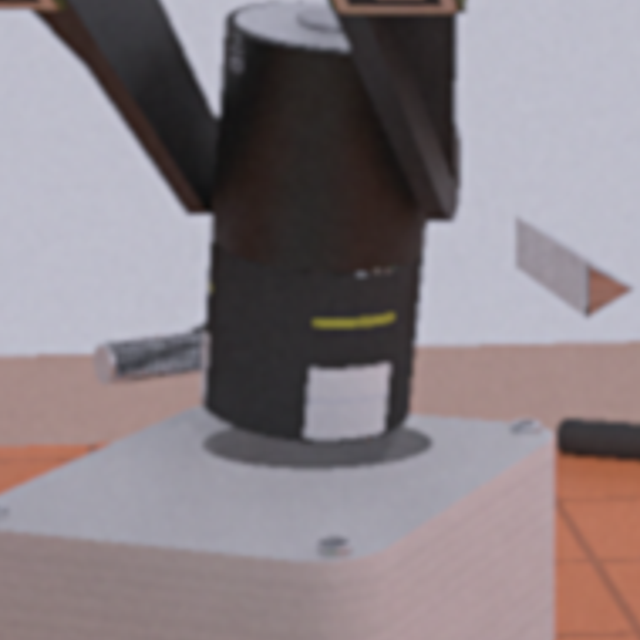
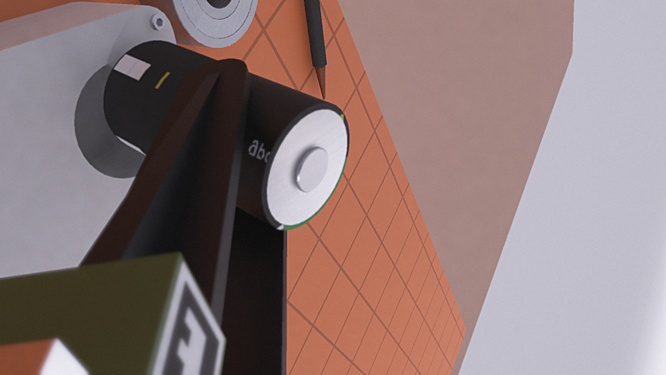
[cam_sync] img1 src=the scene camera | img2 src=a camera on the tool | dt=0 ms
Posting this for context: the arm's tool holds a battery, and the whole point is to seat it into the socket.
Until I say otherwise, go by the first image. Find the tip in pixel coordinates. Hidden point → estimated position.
(304, 405)
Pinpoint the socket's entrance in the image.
(317, 442)
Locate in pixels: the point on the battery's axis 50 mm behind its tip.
(328, 95)
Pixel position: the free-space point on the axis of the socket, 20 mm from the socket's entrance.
(316, 314)
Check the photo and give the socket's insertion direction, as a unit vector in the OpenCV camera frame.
[0.01, 0.99, 0.16]
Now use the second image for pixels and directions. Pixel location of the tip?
(153, 95)
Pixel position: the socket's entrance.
(129, 120)
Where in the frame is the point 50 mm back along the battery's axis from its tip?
(276, 153)
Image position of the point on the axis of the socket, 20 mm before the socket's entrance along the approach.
(176, 130)
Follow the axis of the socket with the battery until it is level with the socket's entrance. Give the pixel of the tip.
(144, 94)
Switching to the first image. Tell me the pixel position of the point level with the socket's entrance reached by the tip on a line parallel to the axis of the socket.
(305, 430)
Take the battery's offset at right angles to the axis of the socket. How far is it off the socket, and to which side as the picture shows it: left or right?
1.9 mm to the left
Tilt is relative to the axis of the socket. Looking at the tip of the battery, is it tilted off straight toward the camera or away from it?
Away
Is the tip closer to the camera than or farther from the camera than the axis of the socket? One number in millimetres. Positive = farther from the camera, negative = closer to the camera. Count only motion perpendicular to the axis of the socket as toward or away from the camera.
9.1
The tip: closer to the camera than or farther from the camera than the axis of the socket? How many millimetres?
Farther, 9.1 mm
